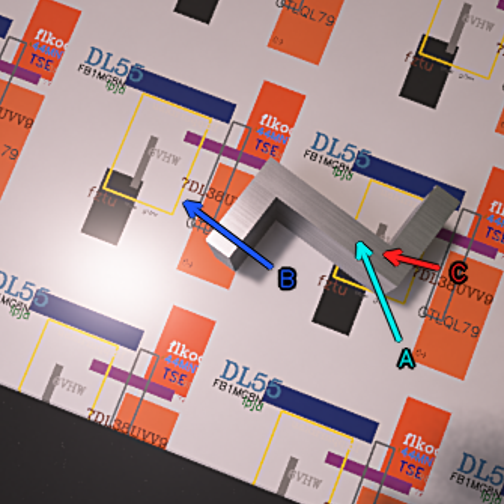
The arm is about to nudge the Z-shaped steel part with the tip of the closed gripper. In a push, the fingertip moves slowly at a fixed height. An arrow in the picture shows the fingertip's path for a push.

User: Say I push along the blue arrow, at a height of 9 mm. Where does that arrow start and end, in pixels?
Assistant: From [270, 266] to [186, 203]

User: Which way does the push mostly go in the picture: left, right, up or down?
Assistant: left

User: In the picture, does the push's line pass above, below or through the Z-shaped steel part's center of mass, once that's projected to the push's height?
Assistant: Below it

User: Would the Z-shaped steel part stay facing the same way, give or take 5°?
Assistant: No
